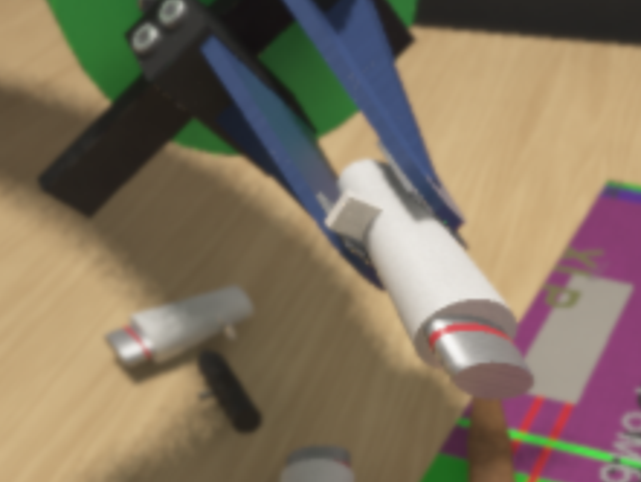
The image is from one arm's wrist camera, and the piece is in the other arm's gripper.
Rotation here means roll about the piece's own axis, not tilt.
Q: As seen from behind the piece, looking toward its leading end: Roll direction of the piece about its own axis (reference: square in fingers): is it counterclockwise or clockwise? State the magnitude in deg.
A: Clockwise, 17°
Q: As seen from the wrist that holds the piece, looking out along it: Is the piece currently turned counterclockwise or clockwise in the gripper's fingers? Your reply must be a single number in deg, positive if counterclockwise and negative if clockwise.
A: -17
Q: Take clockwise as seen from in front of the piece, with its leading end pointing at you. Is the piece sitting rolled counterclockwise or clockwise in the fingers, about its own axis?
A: Counterclockwise
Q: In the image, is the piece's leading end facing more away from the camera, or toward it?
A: Toward
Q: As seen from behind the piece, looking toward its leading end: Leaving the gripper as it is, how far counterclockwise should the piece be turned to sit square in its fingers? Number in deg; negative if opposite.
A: +17
